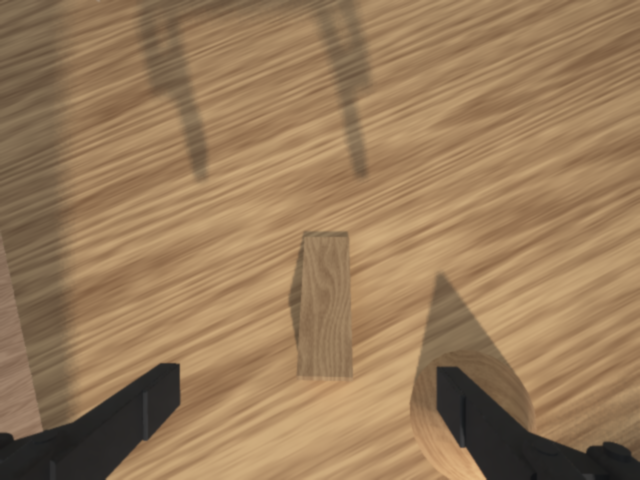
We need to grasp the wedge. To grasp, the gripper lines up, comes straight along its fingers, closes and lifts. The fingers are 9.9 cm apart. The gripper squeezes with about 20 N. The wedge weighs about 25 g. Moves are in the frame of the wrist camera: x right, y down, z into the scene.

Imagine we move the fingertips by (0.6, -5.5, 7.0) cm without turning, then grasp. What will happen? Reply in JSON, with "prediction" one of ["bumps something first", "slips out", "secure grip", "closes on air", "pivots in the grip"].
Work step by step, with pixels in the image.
Open fingertips: (241, 241) and (402, 241)
Their height above the table: 2.4 cm
Way in: clear.
Between the pads: nothing. They close 1.6 cm short of it.
Answer: {"prediction": "closes on air"}
